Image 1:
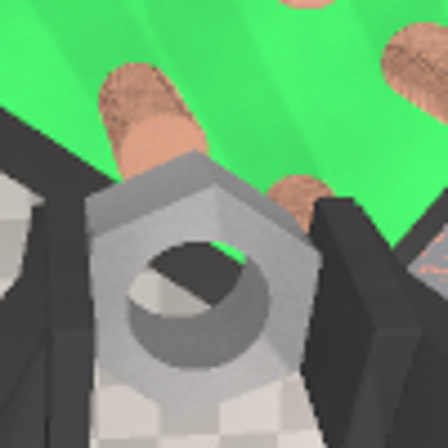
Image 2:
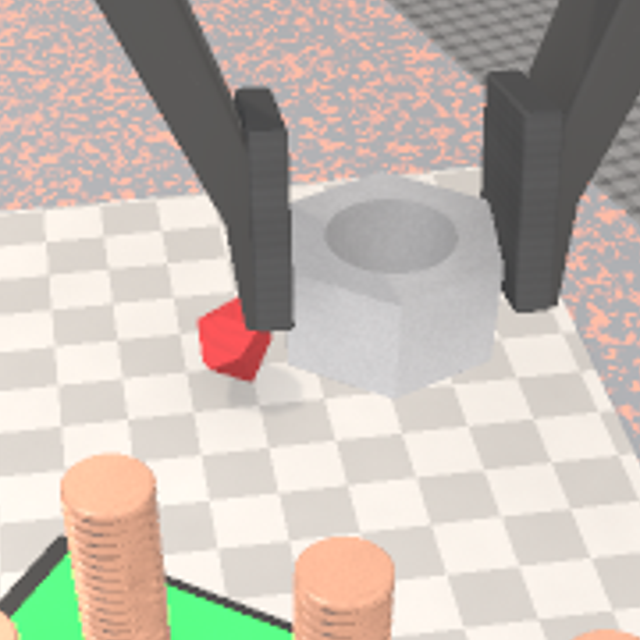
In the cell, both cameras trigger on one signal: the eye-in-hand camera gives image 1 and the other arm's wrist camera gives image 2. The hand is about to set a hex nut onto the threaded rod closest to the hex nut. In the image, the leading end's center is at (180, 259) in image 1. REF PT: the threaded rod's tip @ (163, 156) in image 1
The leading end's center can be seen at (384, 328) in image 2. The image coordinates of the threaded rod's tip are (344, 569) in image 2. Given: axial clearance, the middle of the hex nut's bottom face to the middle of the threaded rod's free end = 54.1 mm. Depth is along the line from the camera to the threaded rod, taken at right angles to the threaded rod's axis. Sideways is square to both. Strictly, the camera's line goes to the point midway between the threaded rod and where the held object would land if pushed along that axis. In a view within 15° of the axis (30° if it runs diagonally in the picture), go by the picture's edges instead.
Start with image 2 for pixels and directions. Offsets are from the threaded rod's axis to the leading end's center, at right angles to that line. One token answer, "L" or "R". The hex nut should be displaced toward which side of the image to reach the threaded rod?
L

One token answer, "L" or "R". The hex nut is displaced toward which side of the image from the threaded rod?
R

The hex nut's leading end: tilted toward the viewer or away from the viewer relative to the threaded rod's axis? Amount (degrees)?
0°
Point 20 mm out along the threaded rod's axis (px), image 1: (178, 188)
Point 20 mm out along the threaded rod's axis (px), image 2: (347, 489)
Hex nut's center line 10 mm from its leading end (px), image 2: (388, 275)
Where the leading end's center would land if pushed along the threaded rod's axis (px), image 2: (372, 567)
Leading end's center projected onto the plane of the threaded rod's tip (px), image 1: (138, 155)

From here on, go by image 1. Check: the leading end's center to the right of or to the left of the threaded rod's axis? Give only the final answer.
Left
